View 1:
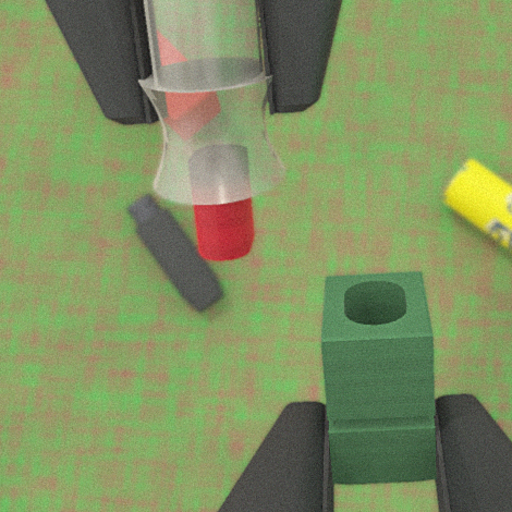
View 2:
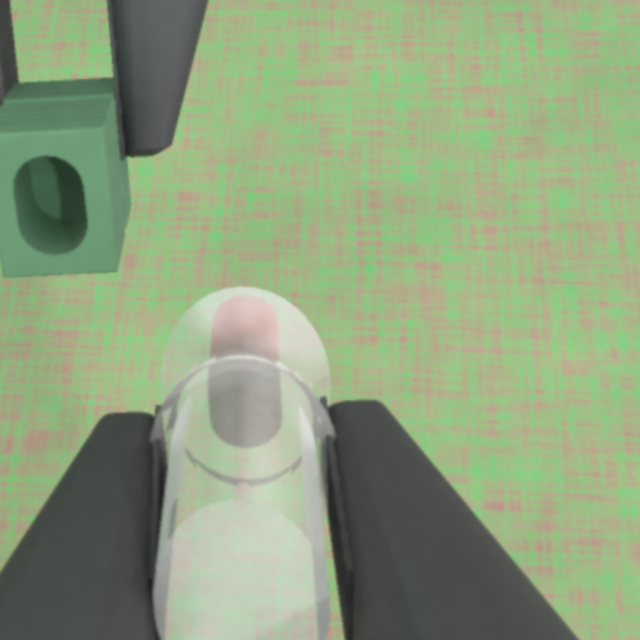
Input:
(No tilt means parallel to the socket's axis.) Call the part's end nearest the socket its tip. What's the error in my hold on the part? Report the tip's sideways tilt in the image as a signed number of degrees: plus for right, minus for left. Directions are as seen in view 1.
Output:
-1.7°
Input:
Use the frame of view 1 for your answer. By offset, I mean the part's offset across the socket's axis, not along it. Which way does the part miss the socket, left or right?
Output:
left
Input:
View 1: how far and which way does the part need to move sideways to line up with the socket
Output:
19.4 mm right
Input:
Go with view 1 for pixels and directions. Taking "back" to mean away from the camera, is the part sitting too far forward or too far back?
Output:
too far back
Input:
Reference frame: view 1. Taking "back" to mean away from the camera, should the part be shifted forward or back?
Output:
forward
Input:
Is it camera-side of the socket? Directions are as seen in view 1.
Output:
No.
